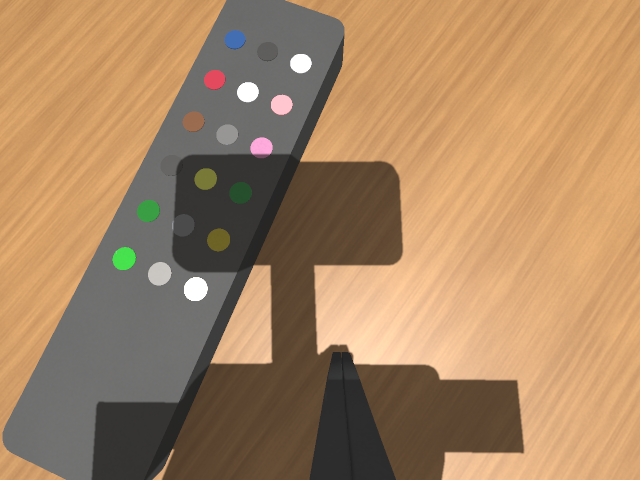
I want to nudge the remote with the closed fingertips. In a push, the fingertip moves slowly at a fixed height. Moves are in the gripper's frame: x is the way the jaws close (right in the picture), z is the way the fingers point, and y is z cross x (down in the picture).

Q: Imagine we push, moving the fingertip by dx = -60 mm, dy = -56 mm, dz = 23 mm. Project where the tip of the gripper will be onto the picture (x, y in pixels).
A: (167, 177)

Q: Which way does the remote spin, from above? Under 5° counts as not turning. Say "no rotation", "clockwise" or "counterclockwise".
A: no rotation
